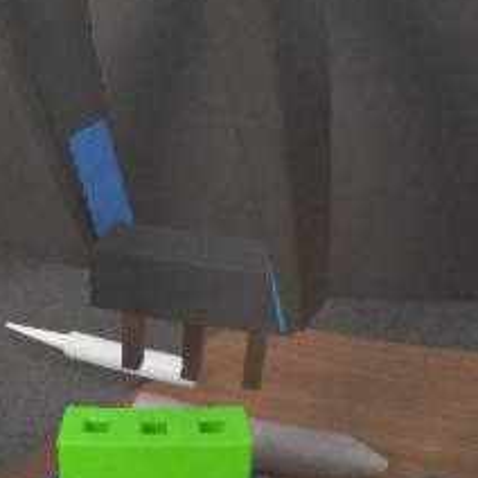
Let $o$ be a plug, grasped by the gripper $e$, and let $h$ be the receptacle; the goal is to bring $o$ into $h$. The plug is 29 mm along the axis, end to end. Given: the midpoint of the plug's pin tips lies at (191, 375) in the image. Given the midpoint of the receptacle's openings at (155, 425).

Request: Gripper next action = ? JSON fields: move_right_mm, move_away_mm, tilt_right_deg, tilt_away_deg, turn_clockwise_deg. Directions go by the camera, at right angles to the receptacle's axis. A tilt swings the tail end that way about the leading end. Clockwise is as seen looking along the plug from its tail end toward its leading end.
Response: {"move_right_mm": -7.1, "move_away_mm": 2.4, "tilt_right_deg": -2, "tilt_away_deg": 9, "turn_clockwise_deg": -15}
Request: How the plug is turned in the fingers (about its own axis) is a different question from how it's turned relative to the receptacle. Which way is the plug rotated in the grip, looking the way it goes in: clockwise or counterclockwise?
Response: counterclockwise
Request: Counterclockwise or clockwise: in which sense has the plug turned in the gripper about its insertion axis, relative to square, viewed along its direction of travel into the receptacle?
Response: Counterclockwise
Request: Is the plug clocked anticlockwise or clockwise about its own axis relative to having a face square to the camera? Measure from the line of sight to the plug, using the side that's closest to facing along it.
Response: Clockwise
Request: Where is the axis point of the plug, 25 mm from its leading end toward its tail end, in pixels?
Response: (199, 268)
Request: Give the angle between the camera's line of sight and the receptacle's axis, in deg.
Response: 56°
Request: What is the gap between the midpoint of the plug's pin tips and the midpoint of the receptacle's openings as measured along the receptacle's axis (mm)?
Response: 14.2 mm
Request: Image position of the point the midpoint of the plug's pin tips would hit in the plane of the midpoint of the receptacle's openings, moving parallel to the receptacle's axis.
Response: (189, 431)
